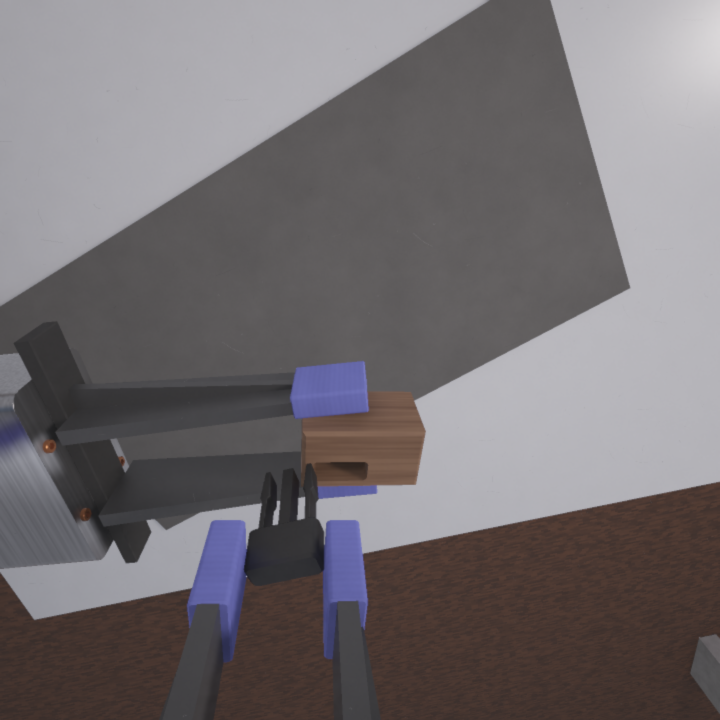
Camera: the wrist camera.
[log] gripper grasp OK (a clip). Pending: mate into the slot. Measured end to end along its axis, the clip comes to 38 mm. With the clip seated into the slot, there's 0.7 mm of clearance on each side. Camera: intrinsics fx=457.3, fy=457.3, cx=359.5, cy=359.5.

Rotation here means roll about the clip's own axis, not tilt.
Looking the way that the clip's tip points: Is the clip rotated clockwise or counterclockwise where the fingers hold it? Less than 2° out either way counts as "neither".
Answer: counterclockwise

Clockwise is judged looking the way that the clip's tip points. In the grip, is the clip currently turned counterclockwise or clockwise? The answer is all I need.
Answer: counterclockwise

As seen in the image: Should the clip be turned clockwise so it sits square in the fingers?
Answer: yes

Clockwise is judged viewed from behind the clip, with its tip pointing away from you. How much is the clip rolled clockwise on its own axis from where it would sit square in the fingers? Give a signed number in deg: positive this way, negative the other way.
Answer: -18.2
